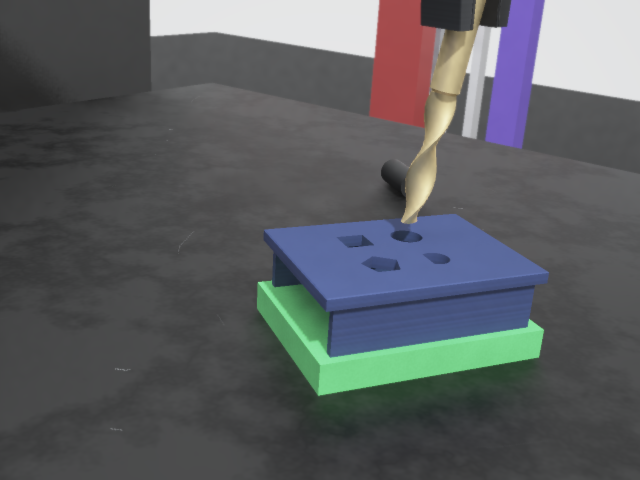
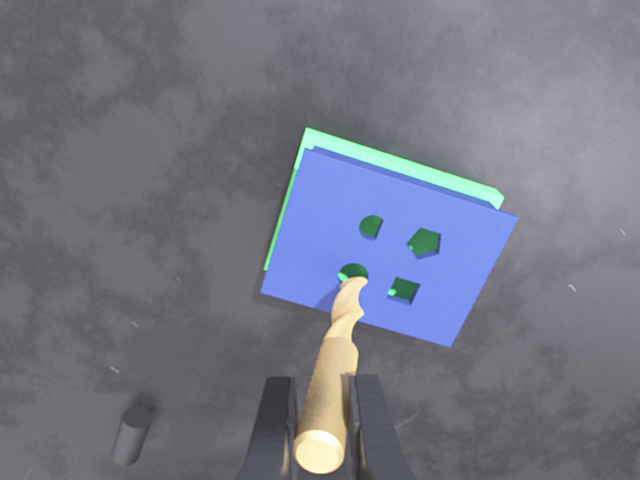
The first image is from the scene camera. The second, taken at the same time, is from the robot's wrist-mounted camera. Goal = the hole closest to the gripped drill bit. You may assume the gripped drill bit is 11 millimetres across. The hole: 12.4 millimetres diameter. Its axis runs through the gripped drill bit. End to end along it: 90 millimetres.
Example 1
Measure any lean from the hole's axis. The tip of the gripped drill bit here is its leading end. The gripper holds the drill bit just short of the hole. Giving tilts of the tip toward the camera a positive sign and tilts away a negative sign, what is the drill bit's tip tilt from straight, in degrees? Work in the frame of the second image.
-6.0°

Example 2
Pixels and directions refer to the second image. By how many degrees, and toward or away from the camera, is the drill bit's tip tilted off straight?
6.0 degrees, away from the camera.

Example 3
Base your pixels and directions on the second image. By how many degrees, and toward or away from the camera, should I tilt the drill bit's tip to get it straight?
6.0 degrees, toward the camera.

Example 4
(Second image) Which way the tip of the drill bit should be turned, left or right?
It should be turned to the left.
